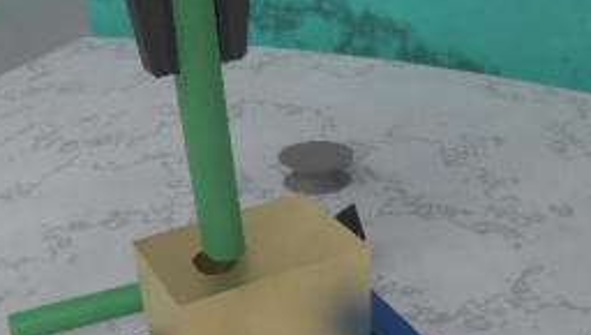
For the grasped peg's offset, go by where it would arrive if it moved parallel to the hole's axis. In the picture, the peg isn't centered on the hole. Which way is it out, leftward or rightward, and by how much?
Rightward, 3.6 mm
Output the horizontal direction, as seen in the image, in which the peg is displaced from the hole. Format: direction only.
right
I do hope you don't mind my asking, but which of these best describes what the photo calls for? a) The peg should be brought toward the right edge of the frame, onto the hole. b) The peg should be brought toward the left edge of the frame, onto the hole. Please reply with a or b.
b
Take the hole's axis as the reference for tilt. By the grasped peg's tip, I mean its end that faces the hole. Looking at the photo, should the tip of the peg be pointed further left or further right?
It should be pointed further left.
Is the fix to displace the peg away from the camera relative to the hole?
No
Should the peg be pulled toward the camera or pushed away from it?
pulled
